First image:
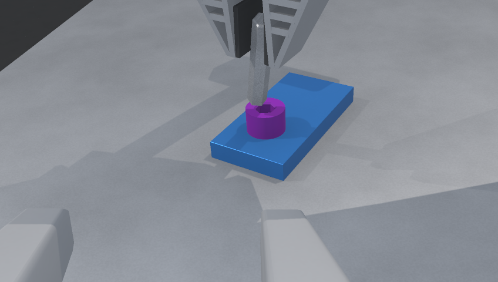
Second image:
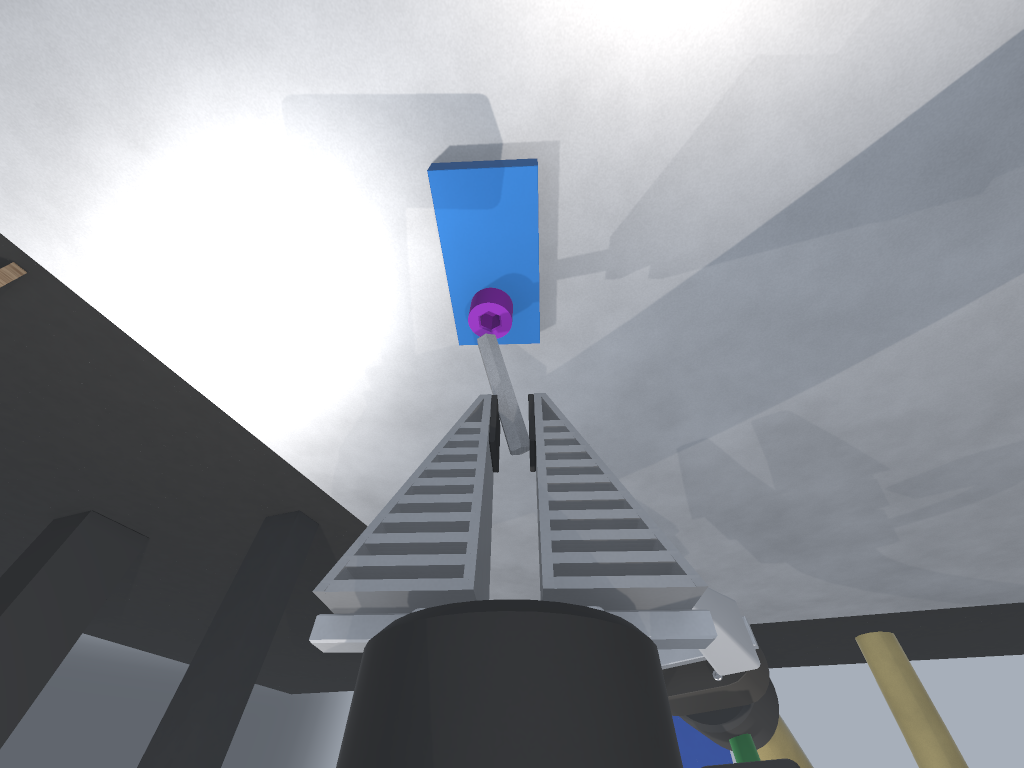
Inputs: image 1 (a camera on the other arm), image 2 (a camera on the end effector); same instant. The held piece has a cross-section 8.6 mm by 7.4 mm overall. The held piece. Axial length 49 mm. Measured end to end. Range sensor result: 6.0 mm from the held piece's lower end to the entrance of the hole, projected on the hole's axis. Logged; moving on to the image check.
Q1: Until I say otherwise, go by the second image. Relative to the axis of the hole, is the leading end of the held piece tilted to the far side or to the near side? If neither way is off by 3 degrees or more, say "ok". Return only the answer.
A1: Near side
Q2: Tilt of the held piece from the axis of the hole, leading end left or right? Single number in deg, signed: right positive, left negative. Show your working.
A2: Leading end at [486, 339]
30 mm back along its center line: [506, 403]
If it were straight, that would be at [479, 391]
The difference has a component of 29.0 px right
At about 2.81 px/mm, that's 29.0 / 2.81 = 10.3 mm
Its rear end leans asin(10.3 / 30) = 20° that way, so its leading end points left
Answer: -20
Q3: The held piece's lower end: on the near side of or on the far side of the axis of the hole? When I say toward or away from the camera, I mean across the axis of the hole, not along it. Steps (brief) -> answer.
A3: The second image: leading end at [486, 339], hole at [490, 321]
The first image: leading end at [256, 99], hole at [265, 107]
Let g be the gap along the axis, d the offset away from the second image's camera, and s the offset to the right in the second image
s ≈ -0.6 mm
In the second image it looks 7.0 mm out along the axis: 0.58 g + 0.82 d = 7.0
In the first image it looks 3.7 mm out along the axis: 0.86 g - 0.37 d - 0.35 s = 3.7
Solving: g = 5.9 mm, d = 4.3 mm
Answer: Far side
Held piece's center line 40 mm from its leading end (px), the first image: [262, 36]
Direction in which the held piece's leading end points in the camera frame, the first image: [-0.05, 0.54, 0.84]
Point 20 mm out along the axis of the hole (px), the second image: [486, 353]
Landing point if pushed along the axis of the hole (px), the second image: [487, 330]
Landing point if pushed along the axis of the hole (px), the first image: [257, 111]
